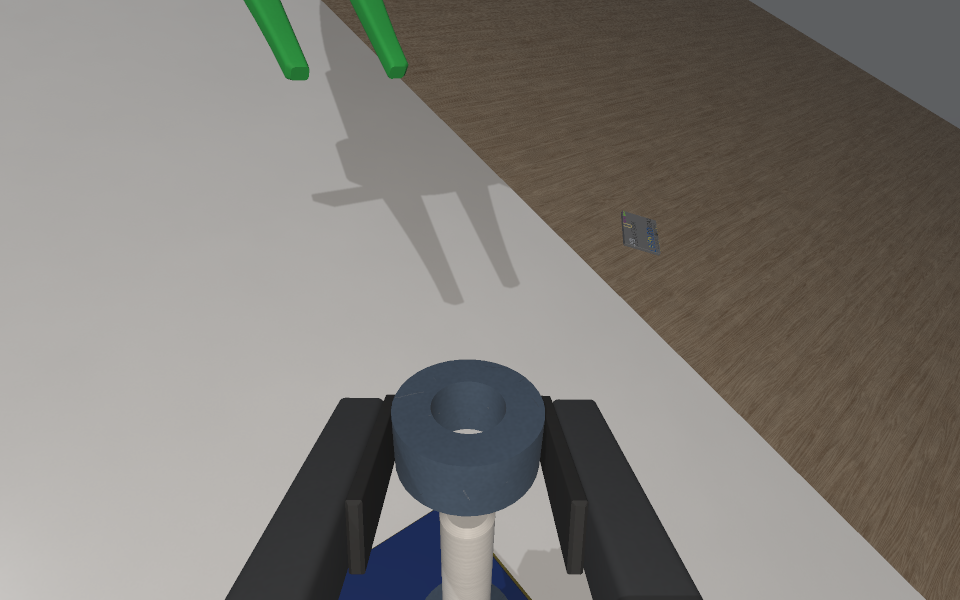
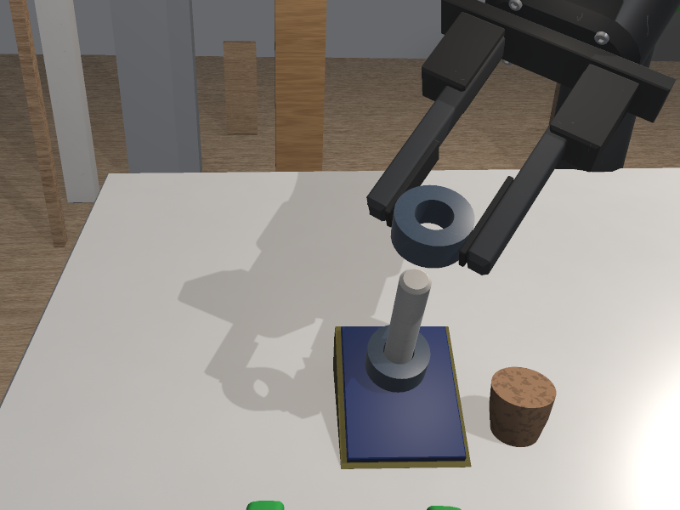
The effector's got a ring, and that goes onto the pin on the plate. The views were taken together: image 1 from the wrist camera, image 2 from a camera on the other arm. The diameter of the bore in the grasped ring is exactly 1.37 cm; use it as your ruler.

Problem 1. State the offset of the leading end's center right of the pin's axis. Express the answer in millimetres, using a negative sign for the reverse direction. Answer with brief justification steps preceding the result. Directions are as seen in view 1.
Leading end at (467, 454), pin at (467, 508)
Gap along the axis ≈ 21.3 mm
Pushed straight on, it lands at (466, 521)
Its miss has a component of 0.6 px left
Scale that way ≈ 4.58 px/mm
Offset = 0.6 / 4.58 = 0.1 mm
Final answer: -0.1
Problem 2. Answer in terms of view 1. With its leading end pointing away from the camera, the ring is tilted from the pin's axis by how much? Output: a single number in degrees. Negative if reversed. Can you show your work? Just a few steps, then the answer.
Leading end at (467, 454)
10 mm back along its center line: (468, 416)
If it were straight, that would be at (467, 417)
The difference has a component of 1.3 px farther from the camera
At about 4.0 px/mm, that's 1.3 / 4.0 = 0.3 mm
Its back end leans asin(0.3 / 10) = 2° that way, so its leading end points closer to the camera
Final answer: -2
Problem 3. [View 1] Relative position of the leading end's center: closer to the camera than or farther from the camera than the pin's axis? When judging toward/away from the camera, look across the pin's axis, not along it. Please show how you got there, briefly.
View 1: leading end at (467, 454), pin at (467, 508)
View 2: leading end at (429, 237), pin at (415, 279)
Let g be the gap along the axis, d the offset away from view 1's camera, and s the offset to the right in view 1
s ≈ -0.1 mm
In view 1 it looks 9.7 mm out along the axis: 0.58 g + 0.82 d = 9.7
In view 2 it looks 15.5 mm out along the axis: 0.62 g - 0.74 d + 0.27 s = 15.5
Solving: g = 21.2 mm, d = -3.2 mm
Final answer: closer
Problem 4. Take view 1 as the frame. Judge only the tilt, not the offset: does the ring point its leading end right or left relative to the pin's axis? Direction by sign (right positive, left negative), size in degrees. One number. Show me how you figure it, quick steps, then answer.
Leading end at (467, 454)
10 mm back along its center line: (468, 416)
If it were straight, that would be at (467, 417)
The difference has a component of 0.4 px right
At about 5.46 px/mm, that's 0.4 / 5.46 = 0.1 mm
Its back end leans asin(0.1 / 10) = 1° that way, so its leading end points left
Final answer: -1
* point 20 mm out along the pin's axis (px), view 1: (468, 446)
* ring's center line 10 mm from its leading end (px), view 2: (433, 219)
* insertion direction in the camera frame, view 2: [-0.06, 0.63, 0.78]
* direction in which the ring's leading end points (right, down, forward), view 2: [-0.03, 0.61, 0.79]
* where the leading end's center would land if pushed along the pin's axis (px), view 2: (420, 274)
